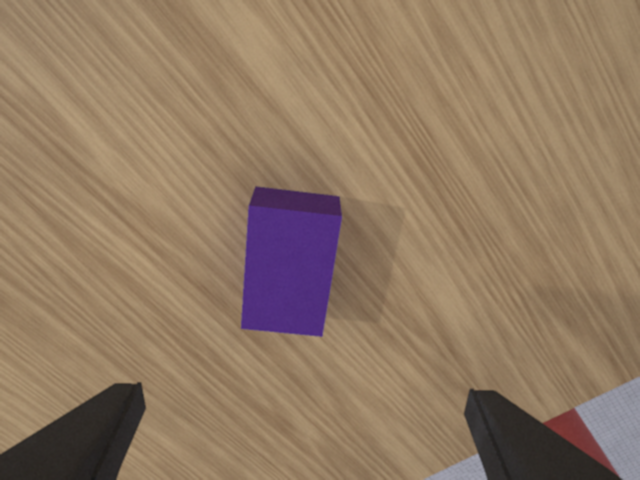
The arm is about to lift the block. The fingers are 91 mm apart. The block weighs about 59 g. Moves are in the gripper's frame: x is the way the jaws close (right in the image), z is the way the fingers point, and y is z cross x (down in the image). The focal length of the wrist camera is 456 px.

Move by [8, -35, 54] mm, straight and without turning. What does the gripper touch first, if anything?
Nothing

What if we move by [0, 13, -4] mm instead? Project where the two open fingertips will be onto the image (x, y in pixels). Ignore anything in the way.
[145, 439] and [462, 444]

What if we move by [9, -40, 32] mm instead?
[191, 219] and [486, 227]
